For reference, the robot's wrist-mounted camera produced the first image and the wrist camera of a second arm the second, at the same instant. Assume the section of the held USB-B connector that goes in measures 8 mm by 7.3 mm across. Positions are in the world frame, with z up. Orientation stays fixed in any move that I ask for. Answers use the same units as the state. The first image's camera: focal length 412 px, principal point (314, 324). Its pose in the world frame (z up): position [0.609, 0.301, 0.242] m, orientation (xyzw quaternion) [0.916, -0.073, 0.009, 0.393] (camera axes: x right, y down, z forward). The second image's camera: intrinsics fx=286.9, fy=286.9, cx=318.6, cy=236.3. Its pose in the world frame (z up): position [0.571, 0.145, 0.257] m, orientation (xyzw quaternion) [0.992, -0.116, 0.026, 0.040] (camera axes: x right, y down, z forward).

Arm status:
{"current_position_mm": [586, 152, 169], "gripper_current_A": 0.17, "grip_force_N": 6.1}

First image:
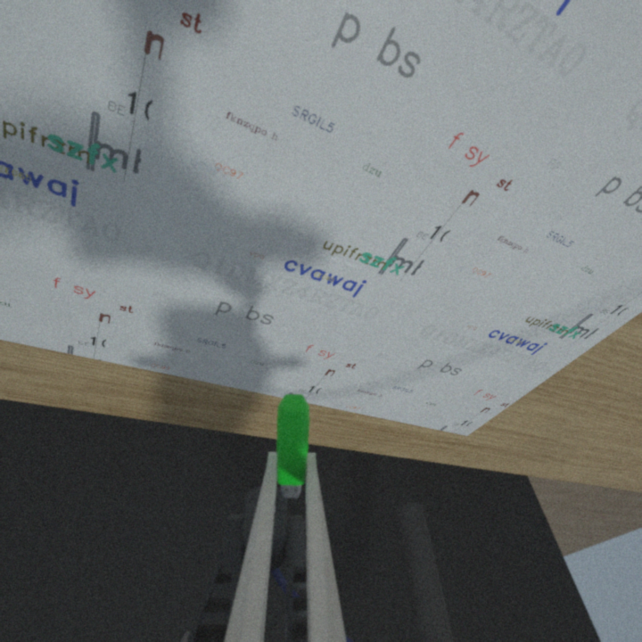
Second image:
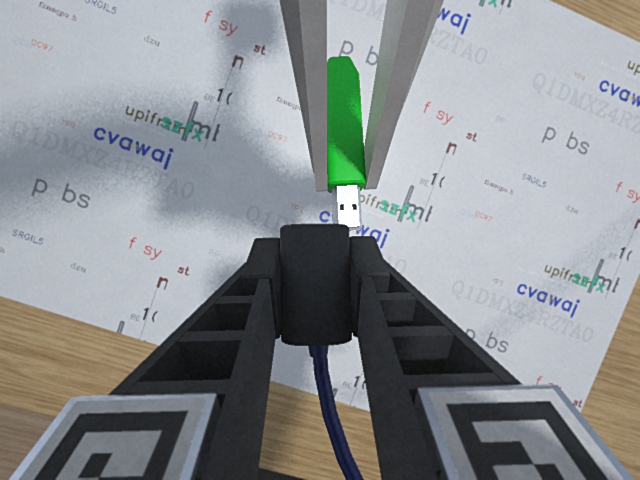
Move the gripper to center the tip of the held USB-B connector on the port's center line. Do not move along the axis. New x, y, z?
[577, 155, 176]
